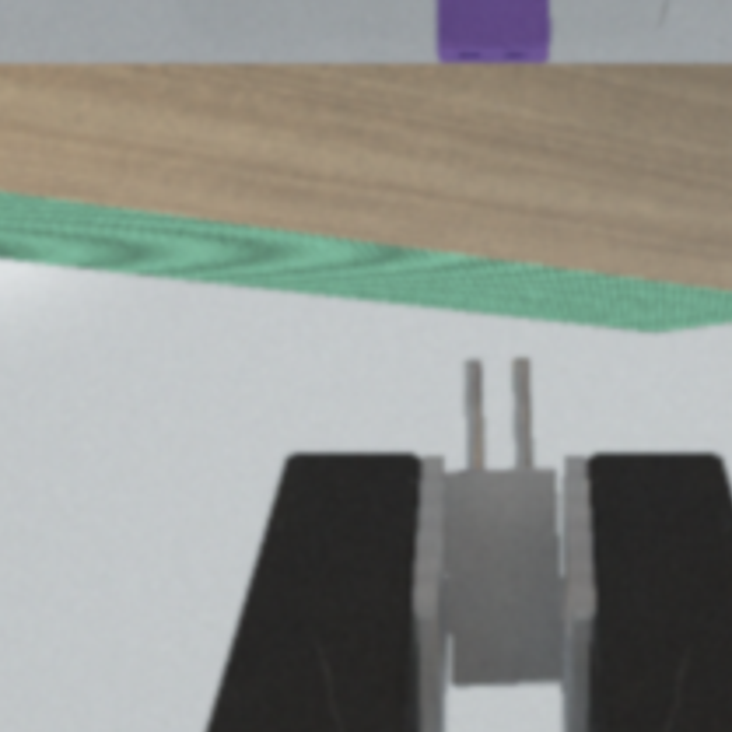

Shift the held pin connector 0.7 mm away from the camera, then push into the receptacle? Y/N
No. Tilt the held pin connector's rear end 2° left, pivoting on its tip. Then make that move, and slide it straight in.
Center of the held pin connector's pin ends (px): [496, 359]
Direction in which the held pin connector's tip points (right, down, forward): [-0.04, -0.98, 0.20]
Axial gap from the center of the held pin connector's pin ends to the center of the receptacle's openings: 23.1 mm
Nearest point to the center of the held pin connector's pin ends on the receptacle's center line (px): [492, 361]
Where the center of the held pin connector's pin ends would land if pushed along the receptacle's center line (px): [496, 53]
